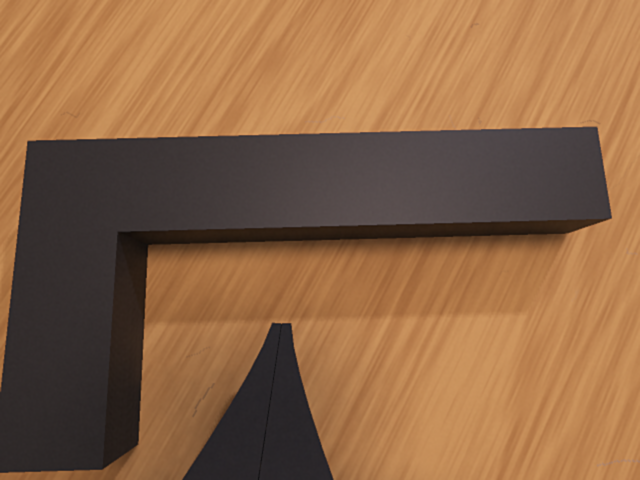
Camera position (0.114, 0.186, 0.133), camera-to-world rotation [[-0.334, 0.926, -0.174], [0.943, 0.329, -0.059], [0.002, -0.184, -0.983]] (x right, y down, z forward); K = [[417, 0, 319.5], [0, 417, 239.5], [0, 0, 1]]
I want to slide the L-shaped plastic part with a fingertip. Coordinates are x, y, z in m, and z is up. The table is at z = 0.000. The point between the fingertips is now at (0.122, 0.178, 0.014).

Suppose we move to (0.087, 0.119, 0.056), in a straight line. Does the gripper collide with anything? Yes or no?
No
